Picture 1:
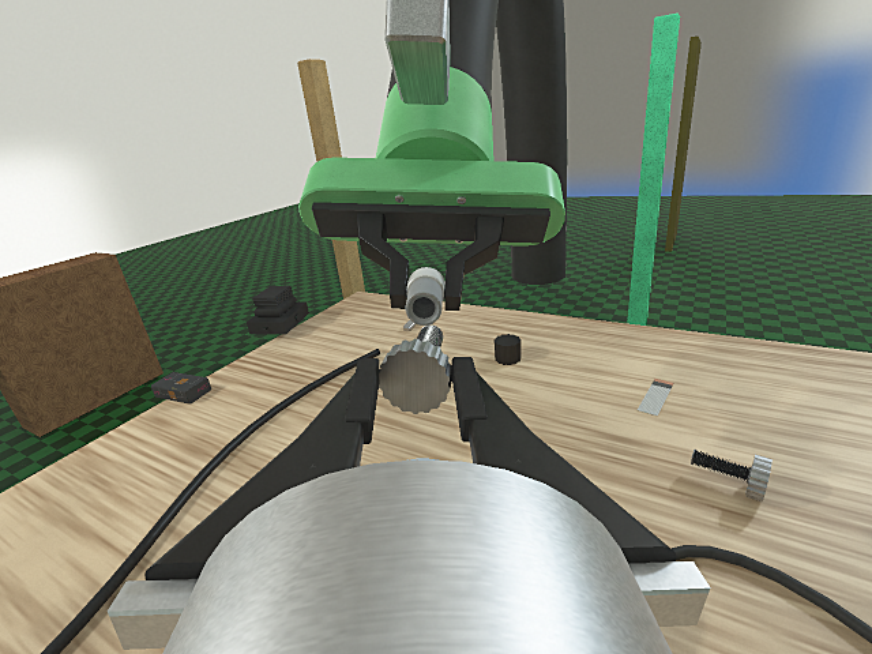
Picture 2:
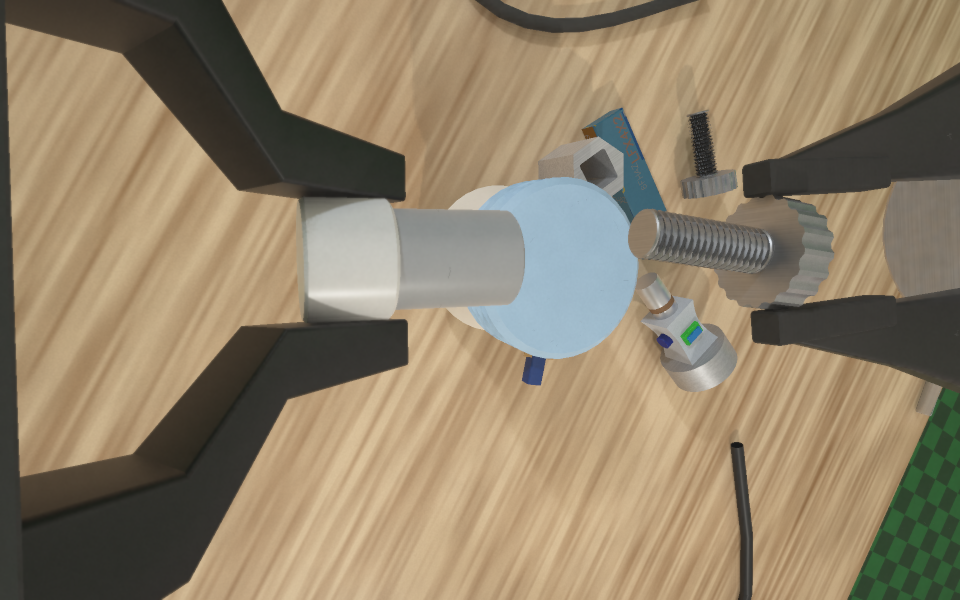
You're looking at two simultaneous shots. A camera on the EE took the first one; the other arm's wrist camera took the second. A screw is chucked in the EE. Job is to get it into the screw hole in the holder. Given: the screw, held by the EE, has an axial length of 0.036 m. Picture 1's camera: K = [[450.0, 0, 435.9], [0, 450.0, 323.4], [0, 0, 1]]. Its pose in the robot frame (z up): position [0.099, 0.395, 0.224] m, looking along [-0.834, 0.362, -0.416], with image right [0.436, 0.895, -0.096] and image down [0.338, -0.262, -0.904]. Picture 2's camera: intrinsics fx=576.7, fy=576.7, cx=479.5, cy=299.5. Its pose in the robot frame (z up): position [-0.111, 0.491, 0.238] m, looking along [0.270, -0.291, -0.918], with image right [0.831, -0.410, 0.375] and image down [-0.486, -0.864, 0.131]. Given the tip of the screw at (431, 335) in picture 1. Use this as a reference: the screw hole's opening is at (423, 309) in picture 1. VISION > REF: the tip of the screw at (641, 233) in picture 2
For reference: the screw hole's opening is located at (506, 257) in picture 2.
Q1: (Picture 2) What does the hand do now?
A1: Swing the screw's tail end 7° toward the top of the picture, pivoting on its leading end. Shift the screw 4.4 mm toward the bottom of the picture. Then push it straight in.
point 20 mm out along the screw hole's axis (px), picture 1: (421, 327)
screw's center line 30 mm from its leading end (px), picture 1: (417, 372)
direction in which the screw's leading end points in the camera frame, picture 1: [0.15, -0.39, 0.91]
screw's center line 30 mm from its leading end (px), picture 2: (760, 252)
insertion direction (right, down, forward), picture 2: [-0.94, 0.04, -0.35]
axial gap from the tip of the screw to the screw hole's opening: 28.6 mm
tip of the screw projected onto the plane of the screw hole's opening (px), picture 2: (505, 232)
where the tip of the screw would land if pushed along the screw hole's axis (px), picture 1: (433, 309)
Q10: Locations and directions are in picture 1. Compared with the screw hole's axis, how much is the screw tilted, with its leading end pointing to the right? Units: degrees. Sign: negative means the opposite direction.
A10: 7
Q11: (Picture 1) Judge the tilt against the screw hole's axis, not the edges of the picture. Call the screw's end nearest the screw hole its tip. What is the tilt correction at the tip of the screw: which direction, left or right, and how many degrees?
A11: Left, 7°
